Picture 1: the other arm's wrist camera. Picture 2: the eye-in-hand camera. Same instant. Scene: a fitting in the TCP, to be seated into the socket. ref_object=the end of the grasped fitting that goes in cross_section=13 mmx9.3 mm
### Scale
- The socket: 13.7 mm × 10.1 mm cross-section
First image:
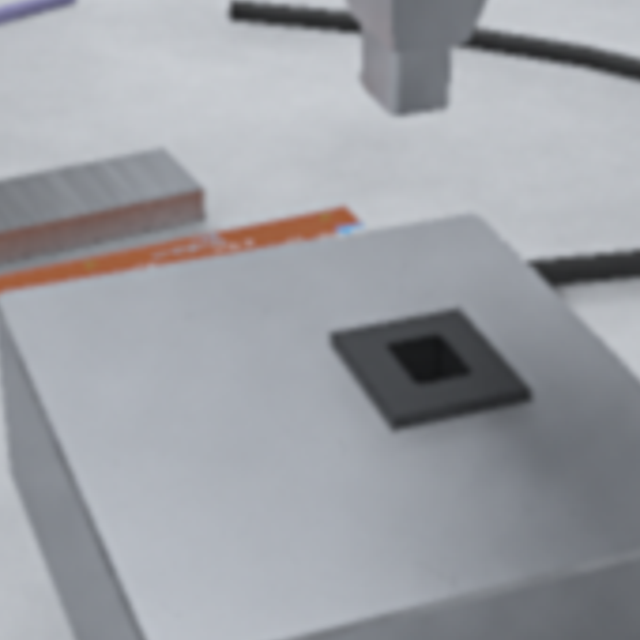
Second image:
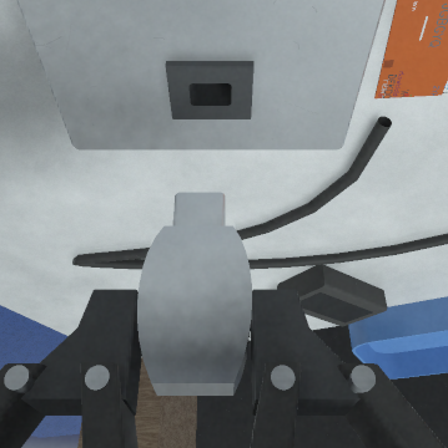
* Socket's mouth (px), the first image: (428,358)
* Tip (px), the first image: (404,97)
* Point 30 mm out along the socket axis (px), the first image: (435,189)
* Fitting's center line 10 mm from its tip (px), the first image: (406,31)
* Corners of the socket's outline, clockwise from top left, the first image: (382,343), (440,332), (475,374), (416,386)
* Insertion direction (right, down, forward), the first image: [-0.03, 0.87, 0.50]
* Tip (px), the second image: (200,202)
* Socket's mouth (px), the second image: (210,94)
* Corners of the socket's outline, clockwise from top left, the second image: (188,83), (231,83), (231,105), (190,105)
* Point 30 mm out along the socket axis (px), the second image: (208,167)
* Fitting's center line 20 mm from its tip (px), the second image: (198,270)
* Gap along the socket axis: 46.4 mm
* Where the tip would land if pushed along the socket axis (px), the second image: (205,80)
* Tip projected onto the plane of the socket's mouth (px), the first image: (396,370)

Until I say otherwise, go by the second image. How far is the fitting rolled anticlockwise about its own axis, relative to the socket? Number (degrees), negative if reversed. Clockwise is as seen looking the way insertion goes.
0

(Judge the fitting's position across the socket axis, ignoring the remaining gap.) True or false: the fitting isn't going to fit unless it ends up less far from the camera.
False

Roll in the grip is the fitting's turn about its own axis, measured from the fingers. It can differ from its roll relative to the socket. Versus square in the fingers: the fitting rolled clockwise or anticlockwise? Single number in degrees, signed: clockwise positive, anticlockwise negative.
0

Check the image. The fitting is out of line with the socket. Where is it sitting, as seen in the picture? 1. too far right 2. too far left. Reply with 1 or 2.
2

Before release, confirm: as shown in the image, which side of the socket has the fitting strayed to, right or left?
Left

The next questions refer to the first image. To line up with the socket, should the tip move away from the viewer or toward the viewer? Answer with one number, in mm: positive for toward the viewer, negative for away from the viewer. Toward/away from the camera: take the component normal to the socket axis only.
-3.9

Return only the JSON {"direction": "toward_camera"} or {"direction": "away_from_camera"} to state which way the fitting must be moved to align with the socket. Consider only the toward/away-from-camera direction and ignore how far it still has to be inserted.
{"direction": "away_from_camera"}
